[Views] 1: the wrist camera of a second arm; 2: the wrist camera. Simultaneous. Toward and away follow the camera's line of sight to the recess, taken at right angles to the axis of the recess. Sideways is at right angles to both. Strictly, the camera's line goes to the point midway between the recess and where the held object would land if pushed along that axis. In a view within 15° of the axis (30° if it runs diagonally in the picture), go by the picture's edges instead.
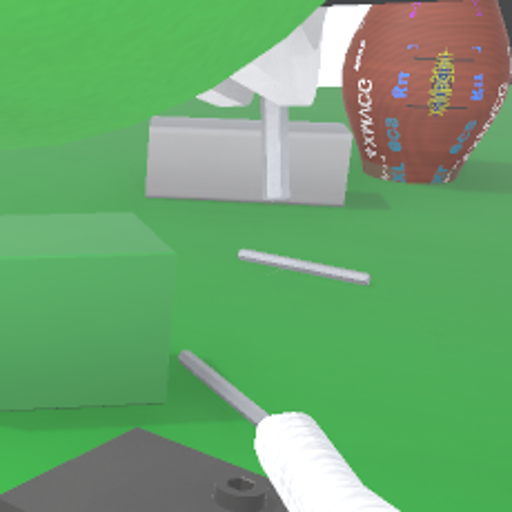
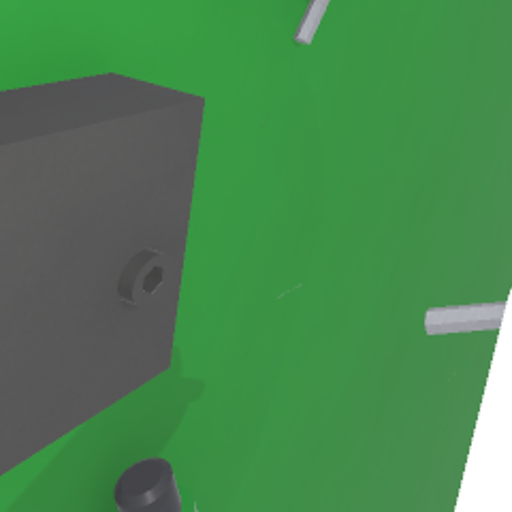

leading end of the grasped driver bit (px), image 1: (276, 199)
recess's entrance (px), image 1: (241, 483)
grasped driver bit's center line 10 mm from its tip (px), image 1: (274, 134)
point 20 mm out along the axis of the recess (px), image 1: (253, 369)
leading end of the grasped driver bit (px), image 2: (427, 321)
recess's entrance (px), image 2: (153, 279)
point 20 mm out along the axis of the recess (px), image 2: (258, 315)
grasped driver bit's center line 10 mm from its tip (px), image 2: (490, 316)
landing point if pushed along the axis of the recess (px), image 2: (190, 244)
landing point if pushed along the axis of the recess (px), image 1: (248, 461)
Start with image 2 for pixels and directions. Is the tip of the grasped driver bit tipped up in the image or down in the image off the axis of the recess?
down
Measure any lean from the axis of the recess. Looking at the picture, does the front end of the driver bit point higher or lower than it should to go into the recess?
lower
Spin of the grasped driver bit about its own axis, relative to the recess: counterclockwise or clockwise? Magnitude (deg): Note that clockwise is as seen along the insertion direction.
counterclockwise, 20°
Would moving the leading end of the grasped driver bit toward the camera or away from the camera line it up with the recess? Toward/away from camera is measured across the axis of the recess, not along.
toward
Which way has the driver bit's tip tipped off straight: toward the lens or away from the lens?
Toward the lens, by 3°.
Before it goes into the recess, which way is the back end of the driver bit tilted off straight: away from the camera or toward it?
The back end is tilted 3° away from the camera.
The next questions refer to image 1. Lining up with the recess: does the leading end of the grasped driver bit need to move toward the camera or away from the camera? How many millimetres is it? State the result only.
toward, 8 mm
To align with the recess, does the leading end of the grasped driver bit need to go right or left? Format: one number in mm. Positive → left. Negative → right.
1
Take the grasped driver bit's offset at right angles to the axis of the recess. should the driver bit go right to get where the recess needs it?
no
